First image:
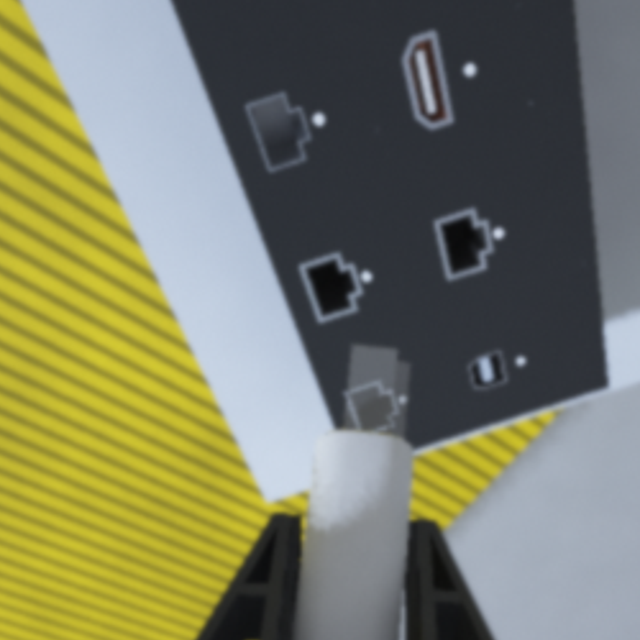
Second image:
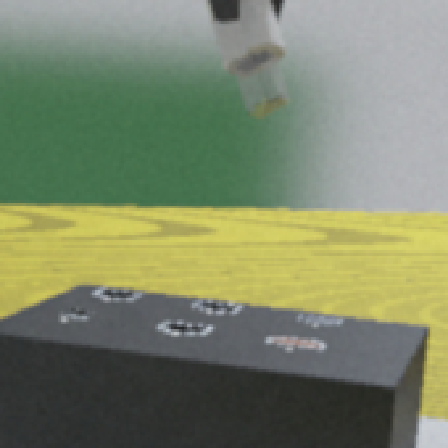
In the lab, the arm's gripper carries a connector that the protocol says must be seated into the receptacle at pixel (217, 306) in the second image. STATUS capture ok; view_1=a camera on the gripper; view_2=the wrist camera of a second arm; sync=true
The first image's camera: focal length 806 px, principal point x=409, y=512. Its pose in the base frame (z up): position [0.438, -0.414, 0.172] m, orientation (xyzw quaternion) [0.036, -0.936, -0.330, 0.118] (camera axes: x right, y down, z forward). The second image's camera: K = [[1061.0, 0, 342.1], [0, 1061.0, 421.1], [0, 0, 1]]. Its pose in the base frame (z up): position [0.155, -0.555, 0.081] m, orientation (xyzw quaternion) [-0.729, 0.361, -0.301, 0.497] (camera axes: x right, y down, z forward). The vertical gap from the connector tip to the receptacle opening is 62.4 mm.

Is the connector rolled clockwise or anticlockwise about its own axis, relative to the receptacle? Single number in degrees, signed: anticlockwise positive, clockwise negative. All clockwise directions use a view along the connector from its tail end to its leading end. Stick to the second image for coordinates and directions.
-17.6
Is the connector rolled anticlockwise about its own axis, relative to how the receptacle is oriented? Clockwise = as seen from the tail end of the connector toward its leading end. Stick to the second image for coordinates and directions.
No
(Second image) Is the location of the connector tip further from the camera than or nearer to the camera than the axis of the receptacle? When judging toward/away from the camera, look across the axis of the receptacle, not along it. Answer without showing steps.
Nearer
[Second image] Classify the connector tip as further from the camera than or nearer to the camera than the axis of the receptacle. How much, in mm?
7.7 mm nearer
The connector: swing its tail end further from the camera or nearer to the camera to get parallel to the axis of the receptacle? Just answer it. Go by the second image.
Nearer
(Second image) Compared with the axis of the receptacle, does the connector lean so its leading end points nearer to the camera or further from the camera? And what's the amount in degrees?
28.7° nearer
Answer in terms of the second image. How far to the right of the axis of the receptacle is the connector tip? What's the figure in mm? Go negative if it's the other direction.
+12.9
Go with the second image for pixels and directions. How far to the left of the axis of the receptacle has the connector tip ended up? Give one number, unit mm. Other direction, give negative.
-12.9
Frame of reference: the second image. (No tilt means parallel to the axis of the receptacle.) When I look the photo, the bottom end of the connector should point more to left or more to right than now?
left
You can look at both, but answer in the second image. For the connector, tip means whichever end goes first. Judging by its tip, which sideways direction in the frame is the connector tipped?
Right
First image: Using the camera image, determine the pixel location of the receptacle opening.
x=328, y=288
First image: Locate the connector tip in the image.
x=373, y=366
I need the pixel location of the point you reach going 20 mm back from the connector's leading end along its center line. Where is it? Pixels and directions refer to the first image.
x=361, y=487
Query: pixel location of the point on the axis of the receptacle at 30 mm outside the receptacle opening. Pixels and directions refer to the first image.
x=347, y=352
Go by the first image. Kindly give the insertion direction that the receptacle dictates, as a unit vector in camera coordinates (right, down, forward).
[-0.20, -0.63, 0.75]
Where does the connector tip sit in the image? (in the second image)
x=269, y=108
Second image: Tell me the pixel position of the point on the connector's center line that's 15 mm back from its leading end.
x=255, y=61
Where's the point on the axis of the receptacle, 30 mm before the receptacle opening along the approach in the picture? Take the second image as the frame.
x=221, y=212
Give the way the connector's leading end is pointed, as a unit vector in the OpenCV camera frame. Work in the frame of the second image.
[0.28, 0.95, -0.13]
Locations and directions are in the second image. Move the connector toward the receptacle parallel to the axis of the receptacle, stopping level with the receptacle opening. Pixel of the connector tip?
x=258, y=314
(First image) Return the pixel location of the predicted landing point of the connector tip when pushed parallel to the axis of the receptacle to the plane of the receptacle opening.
x=324, y=220
